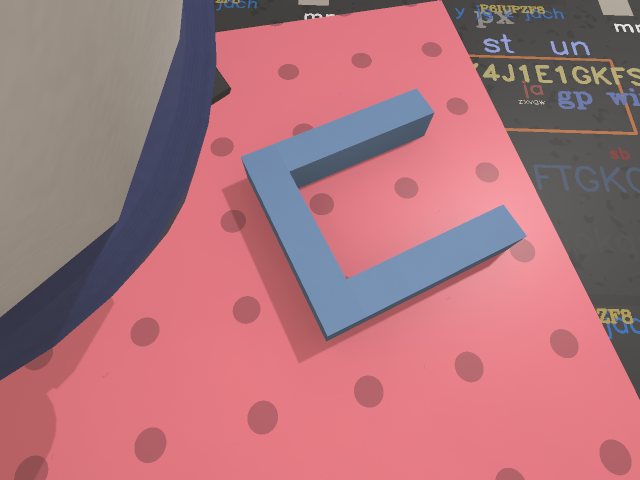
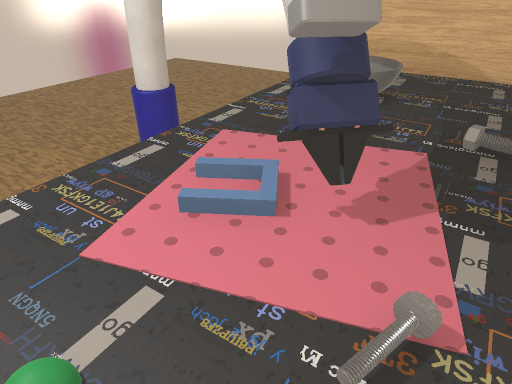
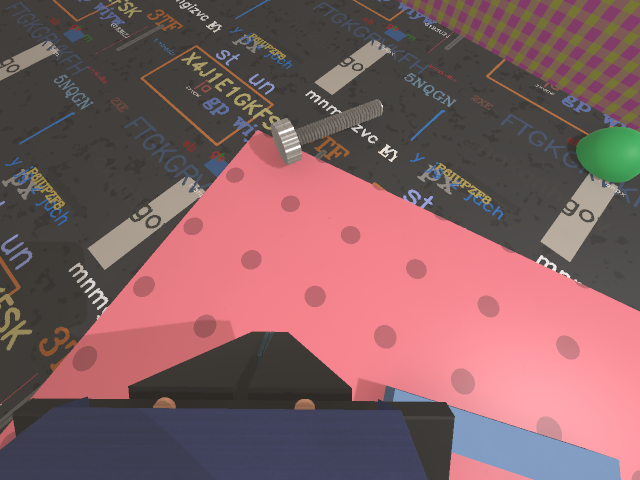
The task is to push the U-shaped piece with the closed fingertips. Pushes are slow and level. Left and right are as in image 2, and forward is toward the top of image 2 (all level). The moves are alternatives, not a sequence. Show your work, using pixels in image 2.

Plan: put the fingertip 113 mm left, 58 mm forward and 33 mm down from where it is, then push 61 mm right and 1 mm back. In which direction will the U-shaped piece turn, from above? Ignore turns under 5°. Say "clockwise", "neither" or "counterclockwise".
Center of mass: (241, 184)
Path: (226, 185) to (280, 185)
The line of the push goes through the center of mass.
That leaves almost no lever to turn it.
Answer: neither

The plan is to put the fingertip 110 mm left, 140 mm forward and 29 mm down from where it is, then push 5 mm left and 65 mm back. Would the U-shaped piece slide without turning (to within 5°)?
Center of mass: (241, 184)
Path: (233, 152) to (225, 174)
Looking along the push, its line passes 21 mm right of the center of mass.
Pushing on the right turns it counterclockwise.
Answer: No

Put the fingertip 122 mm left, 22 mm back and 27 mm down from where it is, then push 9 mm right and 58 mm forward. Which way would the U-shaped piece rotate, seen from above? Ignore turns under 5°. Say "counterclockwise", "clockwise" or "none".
Center of mass: (241, 184)
Path: (210, 221) to (224, 190)
Looking along the push, its line passes 14 mm left of the center of mass.
Pushing on the left turns it clockwise.
Answer: clockwise

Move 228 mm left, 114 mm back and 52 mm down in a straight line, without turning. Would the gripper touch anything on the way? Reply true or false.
Path of the gripper's tip: (340, 184) to (56, 322)
Height above the table: 41 mm to -11 mm
After 188 mm, a finger hits the table at (150, 275).
Answer: true

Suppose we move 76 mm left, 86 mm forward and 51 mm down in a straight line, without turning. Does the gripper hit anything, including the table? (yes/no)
Path of the gripper's tip: (340, 184) to (258, 186)
Height above the table: 41 mm to -10 mm
After 67 mm, a finger hits the U-shaped piece at (277, 176).
Answer: yes
